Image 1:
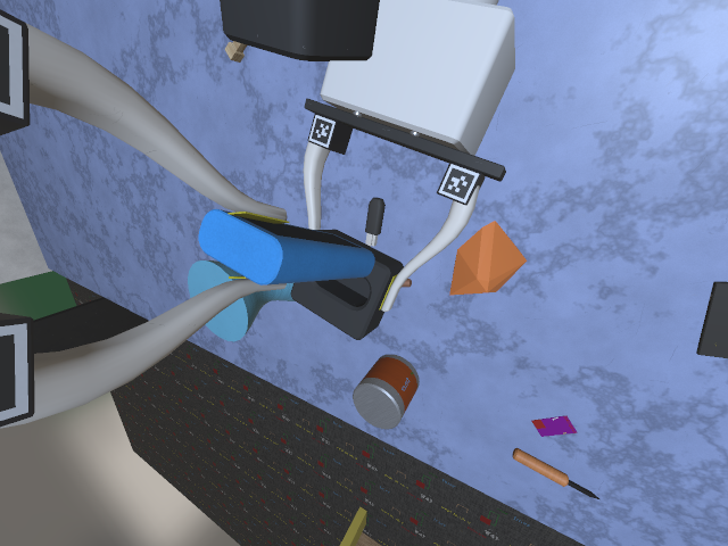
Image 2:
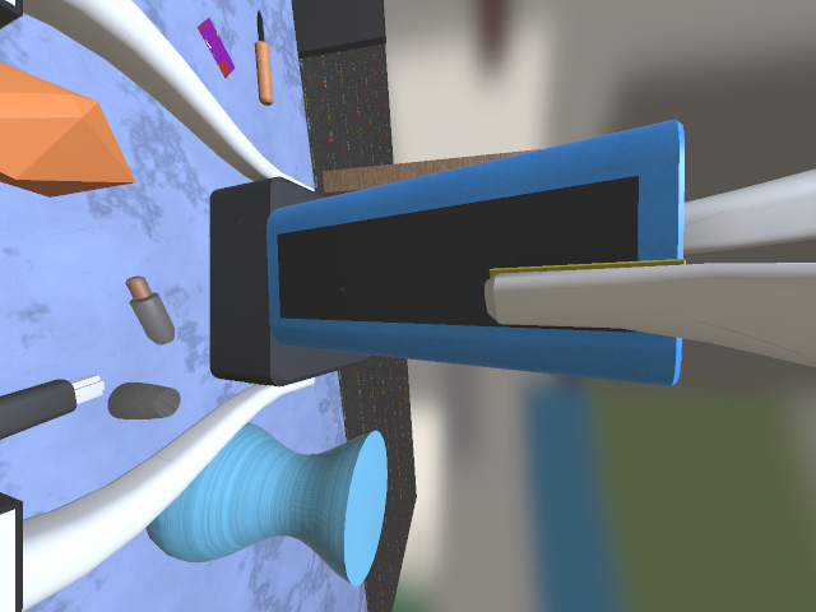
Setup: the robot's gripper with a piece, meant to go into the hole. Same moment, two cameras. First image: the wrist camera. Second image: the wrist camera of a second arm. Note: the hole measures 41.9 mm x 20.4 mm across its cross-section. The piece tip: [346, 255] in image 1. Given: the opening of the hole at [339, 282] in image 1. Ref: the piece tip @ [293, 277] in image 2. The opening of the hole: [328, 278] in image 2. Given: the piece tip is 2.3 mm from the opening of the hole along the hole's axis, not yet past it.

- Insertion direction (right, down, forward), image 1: [0.43, -0.14, 0.89]
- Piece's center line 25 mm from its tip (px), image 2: [360, 274]
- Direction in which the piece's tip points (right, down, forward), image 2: [-0.85, -0.01, 0.53]
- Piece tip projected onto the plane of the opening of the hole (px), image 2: [286, 278]
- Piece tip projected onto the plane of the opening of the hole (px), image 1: [347, 254]
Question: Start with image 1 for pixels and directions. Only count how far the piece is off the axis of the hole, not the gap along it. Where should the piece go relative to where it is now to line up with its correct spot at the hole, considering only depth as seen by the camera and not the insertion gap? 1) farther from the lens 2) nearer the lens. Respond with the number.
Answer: 1
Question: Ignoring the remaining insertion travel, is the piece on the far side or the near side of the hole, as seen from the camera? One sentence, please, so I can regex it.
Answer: It is on the near side.
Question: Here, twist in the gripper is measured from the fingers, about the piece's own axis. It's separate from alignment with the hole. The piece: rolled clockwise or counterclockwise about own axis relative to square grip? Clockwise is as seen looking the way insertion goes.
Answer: Clockwise
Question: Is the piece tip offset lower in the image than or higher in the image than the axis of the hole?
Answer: Higher
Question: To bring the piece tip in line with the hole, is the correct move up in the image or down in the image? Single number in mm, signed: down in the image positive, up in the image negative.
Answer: 15.6
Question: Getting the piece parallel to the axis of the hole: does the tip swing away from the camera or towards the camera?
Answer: Towards
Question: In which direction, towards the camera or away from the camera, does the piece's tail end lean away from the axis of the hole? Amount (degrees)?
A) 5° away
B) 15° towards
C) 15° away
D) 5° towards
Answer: D
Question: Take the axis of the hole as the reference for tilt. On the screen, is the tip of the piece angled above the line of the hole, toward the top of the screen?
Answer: No
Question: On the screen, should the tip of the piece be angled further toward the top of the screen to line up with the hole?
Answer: Yes
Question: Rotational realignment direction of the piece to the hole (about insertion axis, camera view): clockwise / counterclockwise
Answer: clockwise
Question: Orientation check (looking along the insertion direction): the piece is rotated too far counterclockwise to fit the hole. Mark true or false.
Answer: True
